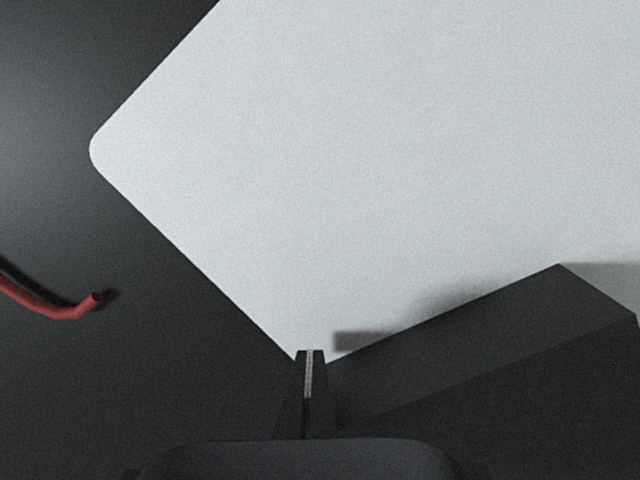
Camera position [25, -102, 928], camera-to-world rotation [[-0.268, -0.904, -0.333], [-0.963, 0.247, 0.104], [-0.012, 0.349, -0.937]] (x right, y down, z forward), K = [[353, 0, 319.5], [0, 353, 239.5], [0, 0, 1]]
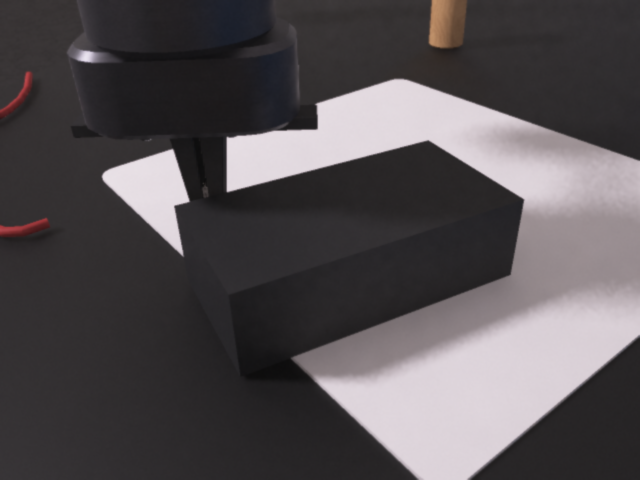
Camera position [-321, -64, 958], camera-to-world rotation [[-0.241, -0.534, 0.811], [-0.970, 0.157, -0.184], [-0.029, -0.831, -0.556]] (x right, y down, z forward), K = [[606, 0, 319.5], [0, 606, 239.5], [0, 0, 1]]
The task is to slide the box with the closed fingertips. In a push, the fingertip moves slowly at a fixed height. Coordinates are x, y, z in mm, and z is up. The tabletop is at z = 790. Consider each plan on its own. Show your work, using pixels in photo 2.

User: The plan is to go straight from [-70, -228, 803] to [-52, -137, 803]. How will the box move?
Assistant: Center of mass: [347, 241]
Path: [515, 182] to [340, 190]
Looking along the push, its line passes 58 mm right of the center of mass.
Pushing on the right turns it counterclockwise.
Answer: It slides, and turns counterclockwise by about 30° (seen from above).

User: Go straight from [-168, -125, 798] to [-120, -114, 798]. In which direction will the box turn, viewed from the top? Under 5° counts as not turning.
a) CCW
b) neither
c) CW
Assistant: Center of mass: [347, 241]
Path: [392, 353] to [330, 282]
Looking along the push, its line passes 13 mm left of the center of mass.
Pushing on the left turns it clockwise.
Answer: c

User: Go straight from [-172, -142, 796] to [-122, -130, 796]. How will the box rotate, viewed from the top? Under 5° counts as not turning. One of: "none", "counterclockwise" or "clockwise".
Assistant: Center of mass: [347, 241]
Path: [439, 356] to [367, 281]
Looking along the push, its line passes 2 mm right of the center of mass.
That leaves almost no lever to turn it.
Answer: none

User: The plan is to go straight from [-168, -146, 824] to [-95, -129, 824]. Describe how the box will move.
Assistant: Center of mass: [347, 241]
Path: [450, 288] to [347, 197]
Looking along the push, its line passes 7 mm right of the center of mass.
Pushing on the right turns it counterclockwise.
Answer: It slides, and turns counterclockwise by about 15° (seen from above).

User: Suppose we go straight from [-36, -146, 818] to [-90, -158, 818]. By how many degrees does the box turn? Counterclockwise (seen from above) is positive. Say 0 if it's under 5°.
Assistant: Center of mass: [347, 241]
Path: [346, 149] to [405, 194]
Looking along the push, its line passes 36 mm left of the center of mass.
Pushing on the left turns it clockwise.
Answer: -21

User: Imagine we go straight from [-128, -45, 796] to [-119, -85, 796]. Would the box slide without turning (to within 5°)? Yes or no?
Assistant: Center of mass: [347, 241]
Path: [169, 328] to [262, 297]
Looking along the push, its line passes 1 mm right of the center of mass.
That leaves almost no lever to turn it.
Answer: Yes
